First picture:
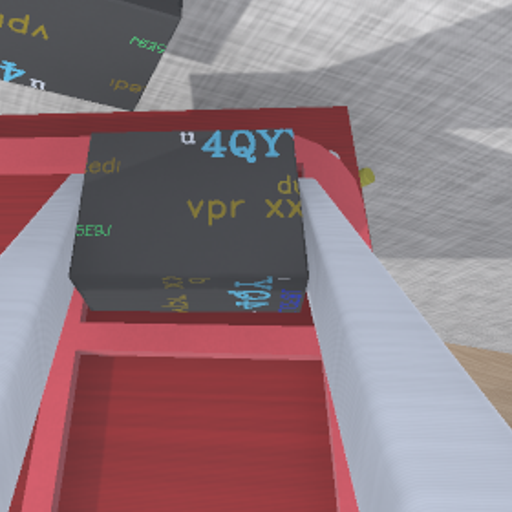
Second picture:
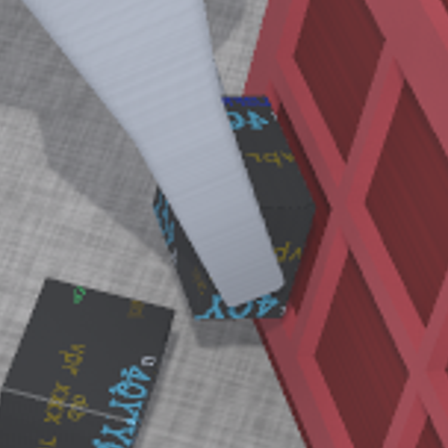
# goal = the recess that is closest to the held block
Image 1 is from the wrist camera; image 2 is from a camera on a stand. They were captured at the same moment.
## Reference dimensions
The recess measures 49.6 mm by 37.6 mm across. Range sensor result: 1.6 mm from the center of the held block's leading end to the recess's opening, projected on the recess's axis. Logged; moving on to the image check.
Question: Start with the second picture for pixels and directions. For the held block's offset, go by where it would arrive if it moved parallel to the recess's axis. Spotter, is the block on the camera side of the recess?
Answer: Yes
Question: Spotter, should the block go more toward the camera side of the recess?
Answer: No
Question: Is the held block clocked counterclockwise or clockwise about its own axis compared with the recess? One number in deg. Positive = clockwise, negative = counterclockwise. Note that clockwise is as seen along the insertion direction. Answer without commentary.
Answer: -1
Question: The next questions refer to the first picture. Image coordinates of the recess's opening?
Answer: (199, 236)
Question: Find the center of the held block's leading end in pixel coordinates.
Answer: (195, 239)
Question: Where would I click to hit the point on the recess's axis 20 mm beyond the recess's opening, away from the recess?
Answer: (191, 195)
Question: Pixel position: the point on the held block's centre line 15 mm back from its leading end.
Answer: (190, 209)
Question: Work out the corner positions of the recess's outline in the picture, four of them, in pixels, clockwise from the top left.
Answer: (103, 165), (303, 162), (320, 326), (79, 322)
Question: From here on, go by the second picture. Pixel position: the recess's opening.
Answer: (279, 208)
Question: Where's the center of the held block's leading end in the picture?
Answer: (275, 205)
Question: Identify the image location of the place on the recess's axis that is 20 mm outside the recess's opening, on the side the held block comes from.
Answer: (195, 211)
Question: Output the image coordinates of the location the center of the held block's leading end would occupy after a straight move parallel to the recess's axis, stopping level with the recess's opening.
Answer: (282, 205)
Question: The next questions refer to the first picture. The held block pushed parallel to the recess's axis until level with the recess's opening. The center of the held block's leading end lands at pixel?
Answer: (196, 242)
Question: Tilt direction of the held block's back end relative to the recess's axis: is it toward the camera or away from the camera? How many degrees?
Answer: 0 degrees
